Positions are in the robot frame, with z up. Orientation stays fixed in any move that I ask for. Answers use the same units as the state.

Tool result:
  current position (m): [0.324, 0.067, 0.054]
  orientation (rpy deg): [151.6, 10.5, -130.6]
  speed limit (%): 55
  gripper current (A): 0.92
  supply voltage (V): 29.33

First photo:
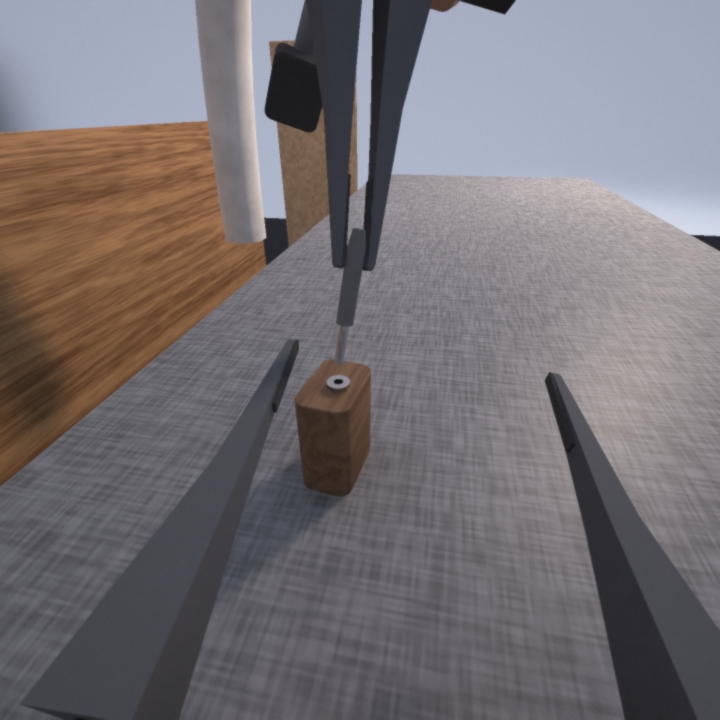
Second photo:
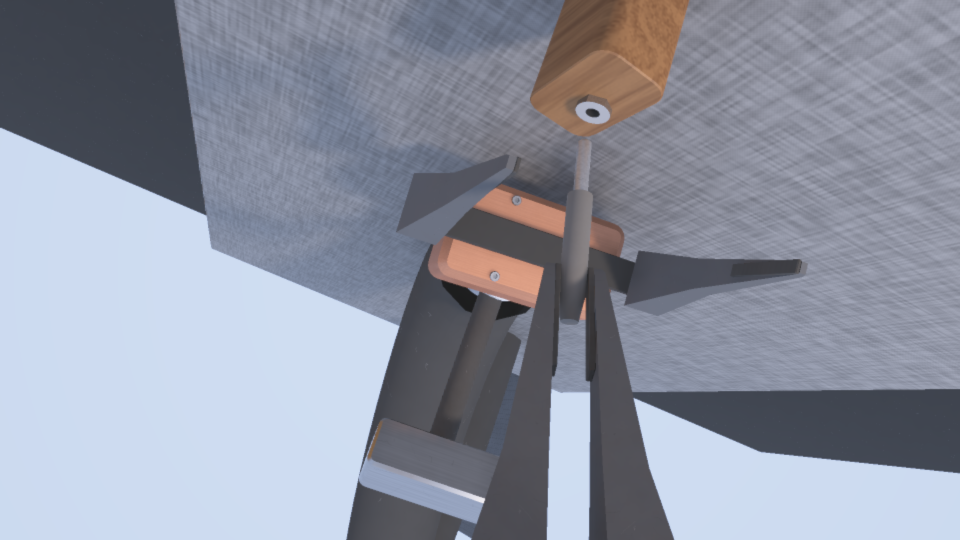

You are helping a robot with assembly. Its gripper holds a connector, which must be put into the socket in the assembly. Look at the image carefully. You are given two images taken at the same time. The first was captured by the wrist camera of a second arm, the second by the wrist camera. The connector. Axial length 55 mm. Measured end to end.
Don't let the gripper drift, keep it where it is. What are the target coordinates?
[0.324, 0.067, 0.054]
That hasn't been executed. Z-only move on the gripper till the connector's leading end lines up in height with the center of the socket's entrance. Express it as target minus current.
[0.000, 0.000, -0.010]
